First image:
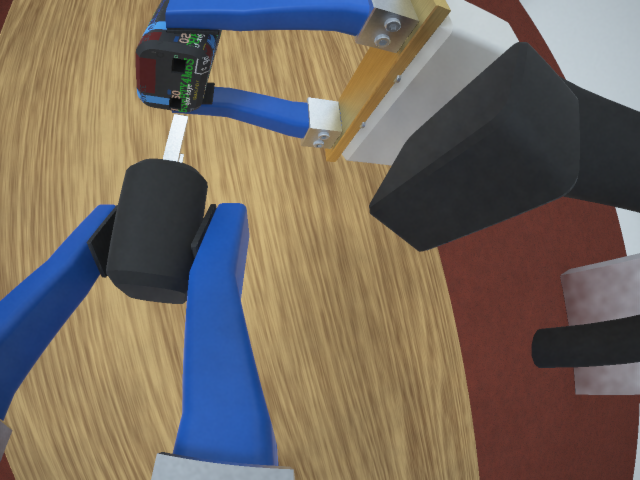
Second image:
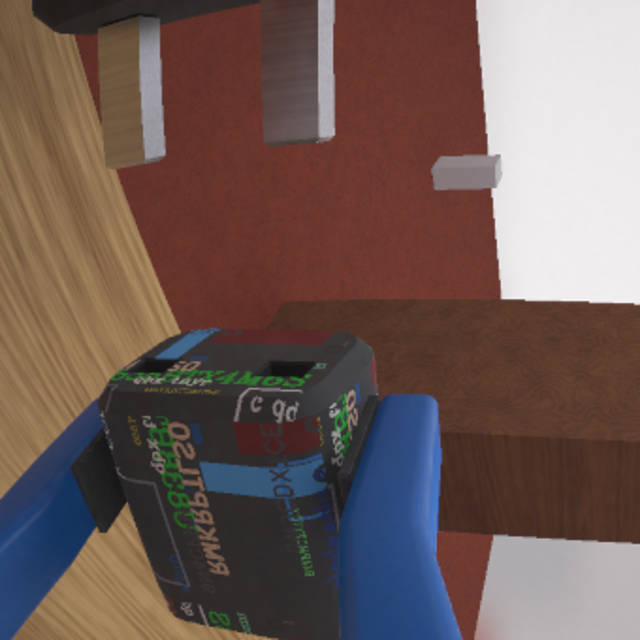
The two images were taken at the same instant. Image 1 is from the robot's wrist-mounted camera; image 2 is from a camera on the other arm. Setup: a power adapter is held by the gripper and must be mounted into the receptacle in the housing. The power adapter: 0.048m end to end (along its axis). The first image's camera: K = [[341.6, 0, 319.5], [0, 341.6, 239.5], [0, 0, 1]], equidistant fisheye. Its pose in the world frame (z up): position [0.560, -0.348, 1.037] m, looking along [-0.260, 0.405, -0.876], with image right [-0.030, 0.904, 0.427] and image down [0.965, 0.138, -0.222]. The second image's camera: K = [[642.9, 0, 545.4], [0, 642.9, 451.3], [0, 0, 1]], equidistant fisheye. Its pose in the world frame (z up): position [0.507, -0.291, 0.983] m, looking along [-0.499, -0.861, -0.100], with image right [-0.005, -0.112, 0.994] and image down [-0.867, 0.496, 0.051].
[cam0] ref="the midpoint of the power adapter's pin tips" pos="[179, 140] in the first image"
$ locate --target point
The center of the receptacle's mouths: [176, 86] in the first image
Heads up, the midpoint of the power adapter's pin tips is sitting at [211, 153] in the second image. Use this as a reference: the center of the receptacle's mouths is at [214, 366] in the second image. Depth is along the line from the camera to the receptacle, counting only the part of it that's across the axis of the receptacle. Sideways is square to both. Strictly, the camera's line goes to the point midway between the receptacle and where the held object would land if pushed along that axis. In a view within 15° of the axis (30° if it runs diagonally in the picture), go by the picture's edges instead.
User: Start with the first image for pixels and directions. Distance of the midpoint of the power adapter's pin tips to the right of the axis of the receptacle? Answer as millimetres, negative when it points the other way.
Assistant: 6.0
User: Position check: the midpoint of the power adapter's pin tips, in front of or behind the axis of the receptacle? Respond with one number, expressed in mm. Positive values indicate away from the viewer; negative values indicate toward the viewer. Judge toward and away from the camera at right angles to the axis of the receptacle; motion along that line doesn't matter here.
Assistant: -8.9
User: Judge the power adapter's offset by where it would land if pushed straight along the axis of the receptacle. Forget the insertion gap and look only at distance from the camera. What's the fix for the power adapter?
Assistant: Move it away from the camera.
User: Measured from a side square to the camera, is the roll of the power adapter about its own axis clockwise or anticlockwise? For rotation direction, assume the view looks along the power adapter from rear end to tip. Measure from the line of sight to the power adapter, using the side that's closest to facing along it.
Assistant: Anticlockwise
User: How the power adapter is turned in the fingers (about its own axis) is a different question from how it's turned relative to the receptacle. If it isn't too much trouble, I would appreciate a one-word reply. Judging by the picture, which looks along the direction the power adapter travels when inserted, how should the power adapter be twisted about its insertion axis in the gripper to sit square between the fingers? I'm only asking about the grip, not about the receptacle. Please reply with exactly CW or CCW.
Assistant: CCW
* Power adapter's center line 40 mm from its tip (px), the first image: [156, 265]
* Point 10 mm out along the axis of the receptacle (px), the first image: [170, 106]
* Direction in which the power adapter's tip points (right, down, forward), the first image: [0.01, -0.96, 0.29]
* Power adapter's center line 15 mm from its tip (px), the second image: [206, 20]
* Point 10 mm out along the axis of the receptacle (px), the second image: [203, 296]
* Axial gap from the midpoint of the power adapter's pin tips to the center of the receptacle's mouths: 28.6 mm
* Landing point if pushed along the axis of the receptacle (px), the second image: [240, 390]
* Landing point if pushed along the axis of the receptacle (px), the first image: [196, 74]
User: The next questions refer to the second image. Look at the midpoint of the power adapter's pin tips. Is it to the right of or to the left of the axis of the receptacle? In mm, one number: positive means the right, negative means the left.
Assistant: 2.8
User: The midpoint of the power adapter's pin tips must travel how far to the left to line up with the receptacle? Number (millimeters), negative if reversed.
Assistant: 2.8
